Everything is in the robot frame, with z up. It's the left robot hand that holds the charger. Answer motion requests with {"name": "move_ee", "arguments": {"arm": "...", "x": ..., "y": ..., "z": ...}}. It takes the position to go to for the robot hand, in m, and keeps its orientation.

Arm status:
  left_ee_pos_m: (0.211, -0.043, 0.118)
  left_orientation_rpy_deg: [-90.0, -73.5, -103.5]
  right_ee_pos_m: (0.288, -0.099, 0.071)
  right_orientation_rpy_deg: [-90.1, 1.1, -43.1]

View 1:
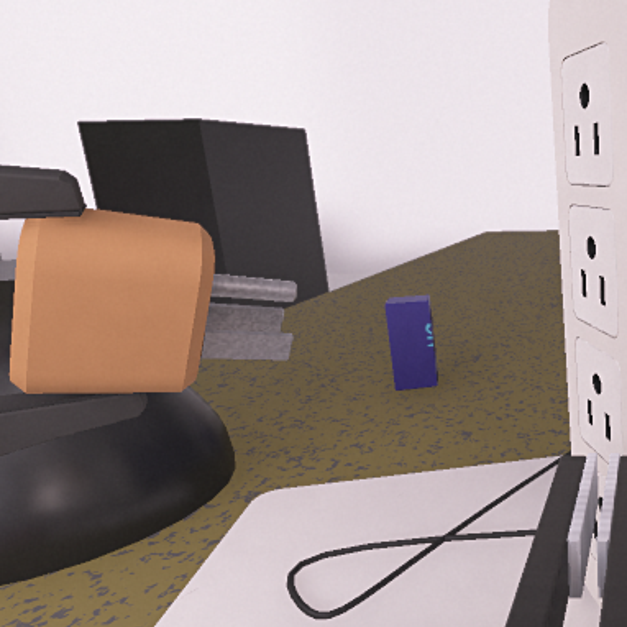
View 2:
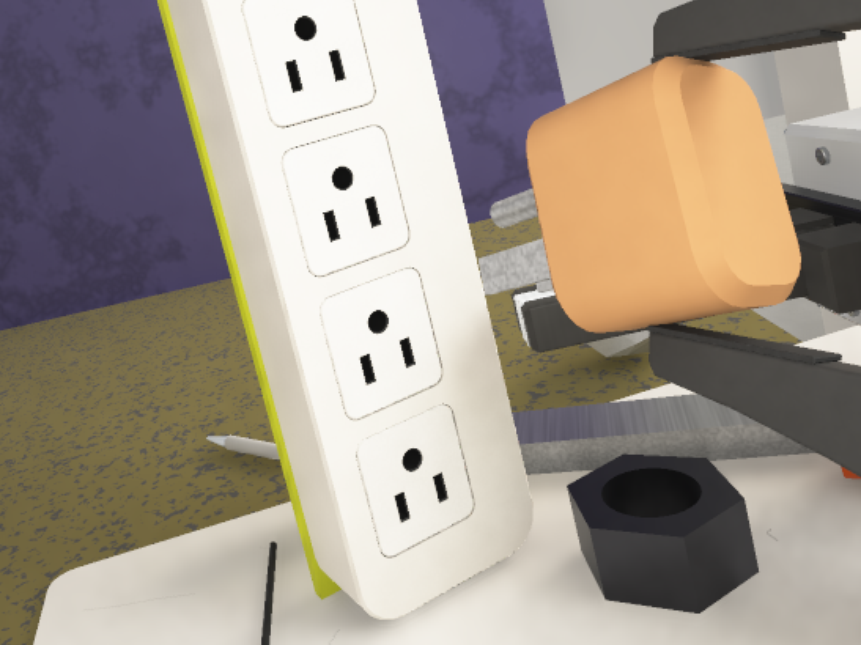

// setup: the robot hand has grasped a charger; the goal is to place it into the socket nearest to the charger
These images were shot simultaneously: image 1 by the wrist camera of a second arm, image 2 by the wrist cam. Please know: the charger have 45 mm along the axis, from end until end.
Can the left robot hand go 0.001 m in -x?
{"name": "move_ee", "arguments": {"arm": "left", "x": 0.210, "y": -0.043, "z": 0.118}}
